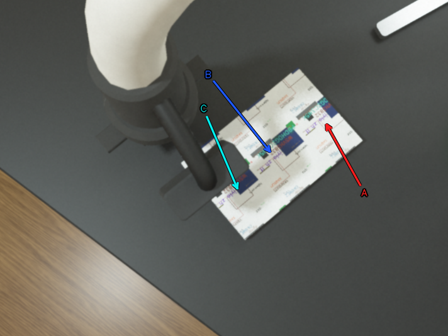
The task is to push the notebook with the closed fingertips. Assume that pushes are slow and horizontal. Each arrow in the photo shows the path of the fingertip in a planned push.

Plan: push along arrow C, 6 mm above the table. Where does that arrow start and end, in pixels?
From (206, 116) to (237, 188)

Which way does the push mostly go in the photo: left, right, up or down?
down

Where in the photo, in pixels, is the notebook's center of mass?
(271, 152)

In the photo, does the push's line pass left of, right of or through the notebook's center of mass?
Left of it

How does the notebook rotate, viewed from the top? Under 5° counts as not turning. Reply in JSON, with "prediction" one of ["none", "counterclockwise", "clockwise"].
{"prediction": "counterclockwise"}
